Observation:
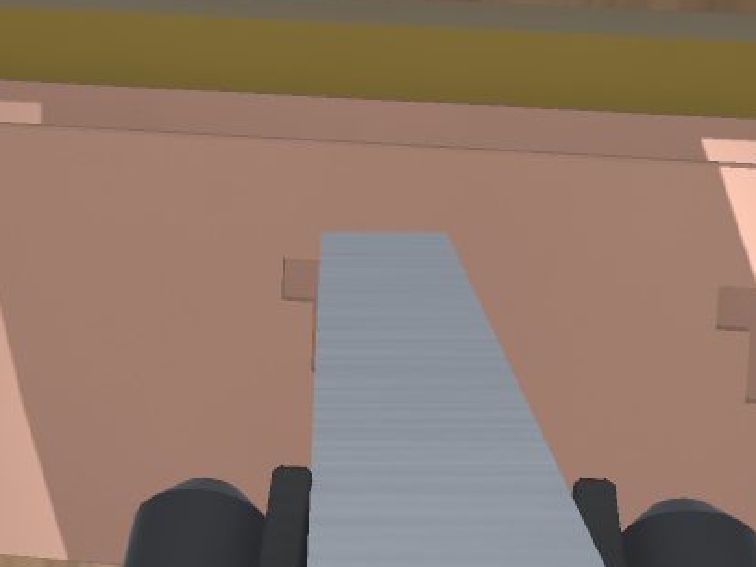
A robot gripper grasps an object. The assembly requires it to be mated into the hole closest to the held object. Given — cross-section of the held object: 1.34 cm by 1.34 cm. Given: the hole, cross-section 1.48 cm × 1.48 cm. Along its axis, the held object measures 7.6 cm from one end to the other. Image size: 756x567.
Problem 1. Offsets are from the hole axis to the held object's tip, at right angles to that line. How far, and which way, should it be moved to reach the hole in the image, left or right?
4.3 mm left

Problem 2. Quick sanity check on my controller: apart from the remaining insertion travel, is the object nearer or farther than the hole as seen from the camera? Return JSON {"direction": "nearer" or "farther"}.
{"direction": "nearer"}

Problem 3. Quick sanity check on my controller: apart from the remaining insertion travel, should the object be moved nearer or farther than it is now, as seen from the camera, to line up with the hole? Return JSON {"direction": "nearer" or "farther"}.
{"direction": "farther"}

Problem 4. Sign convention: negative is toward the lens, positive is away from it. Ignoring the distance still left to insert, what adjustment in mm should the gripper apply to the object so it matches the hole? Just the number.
12.5

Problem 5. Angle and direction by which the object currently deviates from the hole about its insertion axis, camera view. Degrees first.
2° counterclockwise

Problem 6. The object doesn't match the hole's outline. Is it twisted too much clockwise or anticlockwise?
anticlockwise

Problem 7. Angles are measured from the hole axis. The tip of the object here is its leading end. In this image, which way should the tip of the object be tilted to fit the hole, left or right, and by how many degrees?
Right, 5 degrees

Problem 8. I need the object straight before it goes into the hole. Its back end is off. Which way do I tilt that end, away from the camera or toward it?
Away from the camera.
